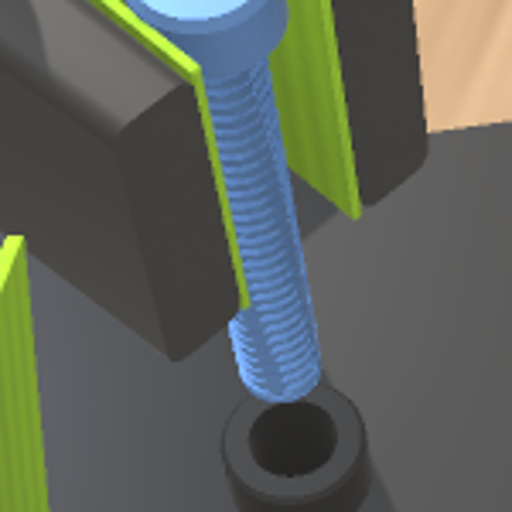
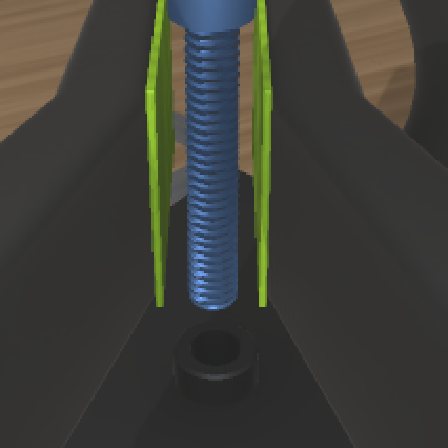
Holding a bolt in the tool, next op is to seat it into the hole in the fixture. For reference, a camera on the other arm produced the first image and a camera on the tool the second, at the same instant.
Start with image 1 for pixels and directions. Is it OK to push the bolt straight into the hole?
Yes. It's lined up and straight, so guide it straight in.
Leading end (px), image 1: (281, 370)
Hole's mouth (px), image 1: (293, 438)
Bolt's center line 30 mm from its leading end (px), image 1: (227, 105)
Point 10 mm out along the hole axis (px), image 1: (277, 363)
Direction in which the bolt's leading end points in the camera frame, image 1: [0.04, 0.51, 0.86]
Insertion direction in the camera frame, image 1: [0.04, 0.51, 0.86]
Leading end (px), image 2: (213, 296)
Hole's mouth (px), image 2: (215, 347)
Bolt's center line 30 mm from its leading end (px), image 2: (212, 80)
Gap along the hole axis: 9 mm
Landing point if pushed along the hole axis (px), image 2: (213, 348)
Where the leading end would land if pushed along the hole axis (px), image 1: (294, 435)
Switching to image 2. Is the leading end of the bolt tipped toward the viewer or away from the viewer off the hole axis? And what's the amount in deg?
Toward, 0.2 degrees
